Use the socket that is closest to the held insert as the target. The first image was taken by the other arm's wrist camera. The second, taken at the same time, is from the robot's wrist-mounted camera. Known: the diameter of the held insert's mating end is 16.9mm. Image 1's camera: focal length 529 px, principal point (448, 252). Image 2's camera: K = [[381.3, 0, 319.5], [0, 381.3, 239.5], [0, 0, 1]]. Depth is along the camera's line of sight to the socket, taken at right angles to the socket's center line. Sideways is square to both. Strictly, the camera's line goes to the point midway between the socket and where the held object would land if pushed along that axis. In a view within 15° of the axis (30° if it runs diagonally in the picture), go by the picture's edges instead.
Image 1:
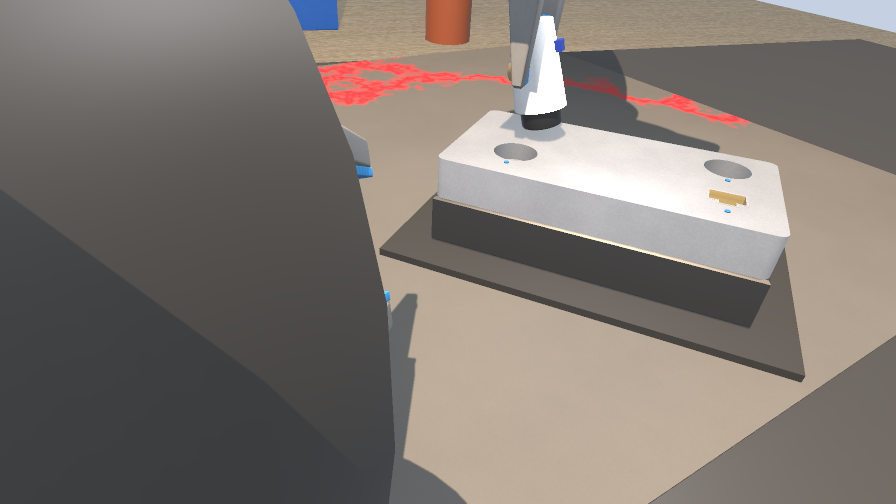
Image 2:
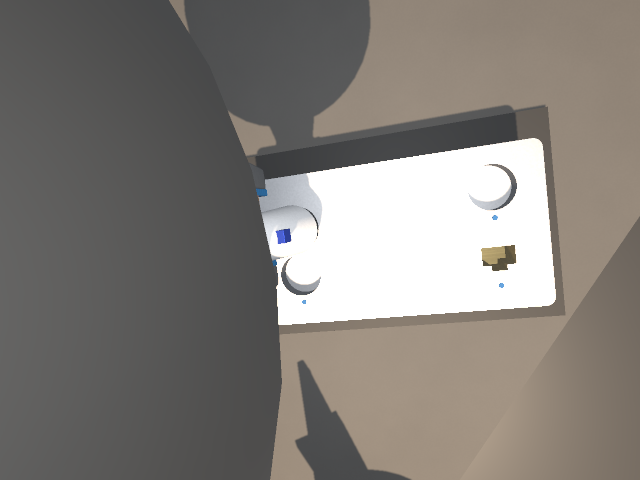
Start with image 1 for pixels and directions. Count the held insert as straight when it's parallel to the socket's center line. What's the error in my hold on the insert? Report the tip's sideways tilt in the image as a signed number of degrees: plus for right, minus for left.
14.2°
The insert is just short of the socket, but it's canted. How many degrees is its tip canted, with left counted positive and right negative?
-14.2°
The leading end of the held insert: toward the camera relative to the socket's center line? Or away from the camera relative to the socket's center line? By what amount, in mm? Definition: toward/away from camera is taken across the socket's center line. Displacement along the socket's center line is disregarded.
away, 19 mm
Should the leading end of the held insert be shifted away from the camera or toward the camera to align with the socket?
toward
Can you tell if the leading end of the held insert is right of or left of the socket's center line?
right
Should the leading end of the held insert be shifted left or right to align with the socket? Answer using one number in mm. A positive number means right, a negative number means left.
-9
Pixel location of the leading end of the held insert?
(542, 123)
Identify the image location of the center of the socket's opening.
(515, 151)
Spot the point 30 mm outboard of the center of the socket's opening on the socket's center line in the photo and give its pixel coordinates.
(525, 76)
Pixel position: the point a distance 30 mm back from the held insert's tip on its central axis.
(534, 50)
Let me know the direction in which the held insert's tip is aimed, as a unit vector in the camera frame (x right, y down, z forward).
[0.19, 0.85, 0.49]
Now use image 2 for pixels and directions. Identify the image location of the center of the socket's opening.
(300, 275)
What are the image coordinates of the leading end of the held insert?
(300, 227)
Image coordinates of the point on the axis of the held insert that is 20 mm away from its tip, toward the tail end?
(274, 234)
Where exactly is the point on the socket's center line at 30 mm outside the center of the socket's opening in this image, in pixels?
(280, 291)
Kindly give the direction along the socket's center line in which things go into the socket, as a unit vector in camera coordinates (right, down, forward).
[0.19, -0.10, 0.98]
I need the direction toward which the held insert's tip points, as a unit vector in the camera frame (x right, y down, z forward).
[0.43, -0.15, 0.89]
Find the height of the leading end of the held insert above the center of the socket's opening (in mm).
6 mm
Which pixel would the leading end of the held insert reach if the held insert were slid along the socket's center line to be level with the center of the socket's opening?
(304, 226)
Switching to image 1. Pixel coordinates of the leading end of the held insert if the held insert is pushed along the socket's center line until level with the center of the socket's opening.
(540, 136)
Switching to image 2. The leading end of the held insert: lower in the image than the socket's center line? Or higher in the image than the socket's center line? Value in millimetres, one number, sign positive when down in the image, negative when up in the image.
-17
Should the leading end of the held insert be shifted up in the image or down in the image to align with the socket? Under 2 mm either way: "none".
down
